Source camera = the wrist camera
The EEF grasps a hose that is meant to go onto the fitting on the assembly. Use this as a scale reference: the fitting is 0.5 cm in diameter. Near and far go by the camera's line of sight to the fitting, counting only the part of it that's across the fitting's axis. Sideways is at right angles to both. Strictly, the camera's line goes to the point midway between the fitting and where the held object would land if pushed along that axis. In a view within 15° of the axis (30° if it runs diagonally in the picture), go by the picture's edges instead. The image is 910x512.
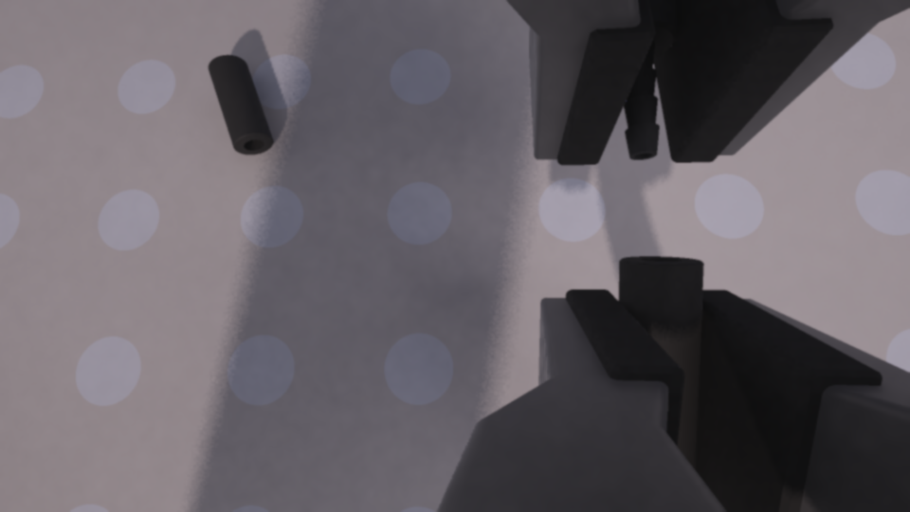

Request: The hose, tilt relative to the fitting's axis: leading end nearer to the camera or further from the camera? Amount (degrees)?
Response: nearer, 12°

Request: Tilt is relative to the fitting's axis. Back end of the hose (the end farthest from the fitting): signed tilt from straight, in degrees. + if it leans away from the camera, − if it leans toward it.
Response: 12°

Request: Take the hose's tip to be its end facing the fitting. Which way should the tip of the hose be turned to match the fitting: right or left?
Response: Left

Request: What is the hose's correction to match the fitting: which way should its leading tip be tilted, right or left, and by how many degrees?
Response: Left, 4 degrees

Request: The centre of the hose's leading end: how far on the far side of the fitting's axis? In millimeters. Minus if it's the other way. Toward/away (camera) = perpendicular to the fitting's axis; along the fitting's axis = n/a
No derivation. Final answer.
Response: -4

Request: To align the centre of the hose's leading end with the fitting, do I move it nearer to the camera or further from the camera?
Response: further

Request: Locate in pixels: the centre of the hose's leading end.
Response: (660, 259)

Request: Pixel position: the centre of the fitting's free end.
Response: (643, 155)

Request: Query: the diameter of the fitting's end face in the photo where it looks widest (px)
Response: 28 px

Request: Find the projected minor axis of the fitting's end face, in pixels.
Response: 8 px

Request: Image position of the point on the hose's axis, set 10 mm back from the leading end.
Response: (657, 329)

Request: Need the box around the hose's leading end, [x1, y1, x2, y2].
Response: [619, 255, 704, 264]

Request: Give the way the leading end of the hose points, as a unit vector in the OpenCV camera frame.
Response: [-0.02, -1.00, -0.10]

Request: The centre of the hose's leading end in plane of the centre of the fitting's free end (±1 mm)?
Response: no

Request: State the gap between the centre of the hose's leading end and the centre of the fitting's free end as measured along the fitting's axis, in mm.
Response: 17 mm

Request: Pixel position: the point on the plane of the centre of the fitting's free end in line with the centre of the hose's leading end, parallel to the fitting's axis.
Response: (653, 145)
